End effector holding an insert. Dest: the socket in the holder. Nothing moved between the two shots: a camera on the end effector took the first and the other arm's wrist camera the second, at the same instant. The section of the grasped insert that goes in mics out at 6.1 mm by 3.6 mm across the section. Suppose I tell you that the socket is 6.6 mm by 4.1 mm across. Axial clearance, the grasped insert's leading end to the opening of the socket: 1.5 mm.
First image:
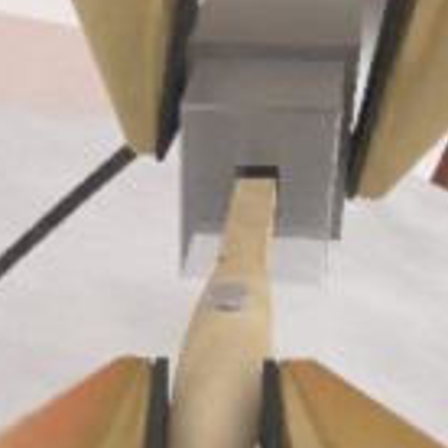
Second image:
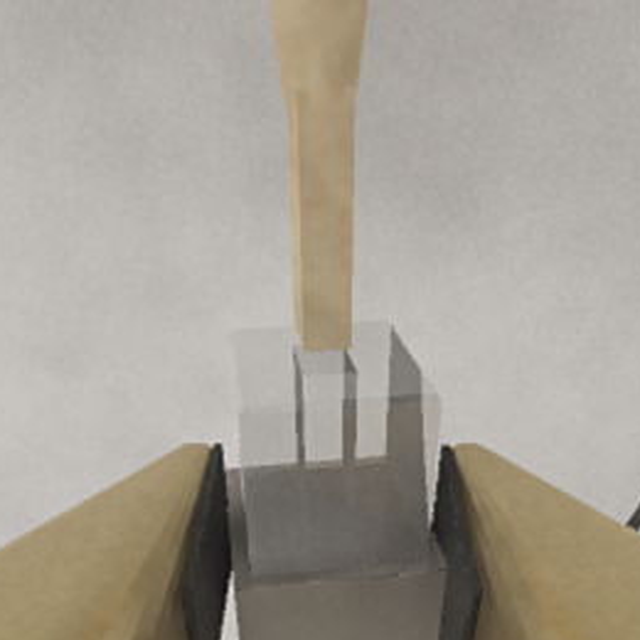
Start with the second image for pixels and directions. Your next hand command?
It's lined up and straight, so guide it straight in.
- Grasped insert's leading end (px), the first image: x=255, y=210
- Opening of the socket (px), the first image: x=255, y=201
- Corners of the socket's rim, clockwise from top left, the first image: x=234, y=164, x=279, y=166, x=275, y=236, x=232, y=234
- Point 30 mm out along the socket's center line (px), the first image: x=222, y=370
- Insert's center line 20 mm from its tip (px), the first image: x=234, y=316
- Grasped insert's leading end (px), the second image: x=321, y=338
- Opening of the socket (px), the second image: x=323, y=358
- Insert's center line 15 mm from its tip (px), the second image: x=319, y=107
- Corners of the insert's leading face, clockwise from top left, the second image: x=294, y=326, x=338, y=323, x=351, y=350, x=303, y=353
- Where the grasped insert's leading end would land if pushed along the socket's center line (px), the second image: x=321, y=357
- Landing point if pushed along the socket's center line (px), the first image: x=256, y=203
